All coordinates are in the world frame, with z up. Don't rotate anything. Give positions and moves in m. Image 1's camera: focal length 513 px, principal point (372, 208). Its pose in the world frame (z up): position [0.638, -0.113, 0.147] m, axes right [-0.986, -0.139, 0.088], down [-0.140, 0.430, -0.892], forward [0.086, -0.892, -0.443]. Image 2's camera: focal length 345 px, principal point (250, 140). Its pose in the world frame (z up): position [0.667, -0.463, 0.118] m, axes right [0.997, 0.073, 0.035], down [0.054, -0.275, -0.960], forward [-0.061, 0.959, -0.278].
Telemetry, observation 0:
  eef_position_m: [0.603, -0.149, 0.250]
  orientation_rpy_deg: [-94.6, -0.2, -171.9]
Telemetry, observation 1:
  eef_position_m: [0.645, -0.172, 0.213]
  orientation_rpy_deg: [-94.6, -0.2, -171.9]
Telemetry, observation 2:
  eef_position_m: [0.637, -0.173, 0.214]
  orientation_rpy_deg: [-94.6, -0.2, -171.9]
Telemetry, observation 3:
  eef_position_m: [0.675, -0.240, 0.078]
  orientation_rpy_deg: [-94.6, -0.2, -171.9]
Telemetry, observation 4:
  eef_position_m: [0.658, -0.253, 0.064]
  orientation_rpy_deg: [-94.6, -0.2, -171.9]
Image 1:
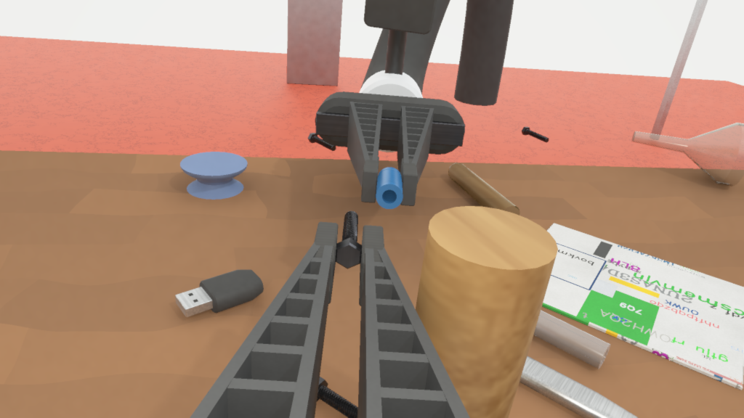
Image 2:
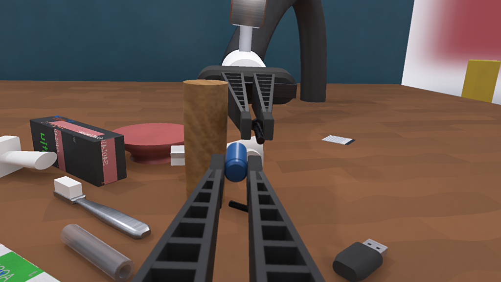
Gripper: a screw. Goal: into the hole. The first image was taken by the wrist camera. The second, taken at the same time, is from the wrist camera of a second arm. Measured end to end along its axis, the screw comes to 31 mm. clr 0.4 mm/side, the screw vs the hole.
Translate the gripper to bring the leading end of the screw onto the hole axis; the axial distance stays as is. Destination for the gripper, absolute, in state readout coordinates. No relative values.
[0.645, -0.254, 0.066]
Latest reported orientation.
[-94.6, -0.2, -171.9]
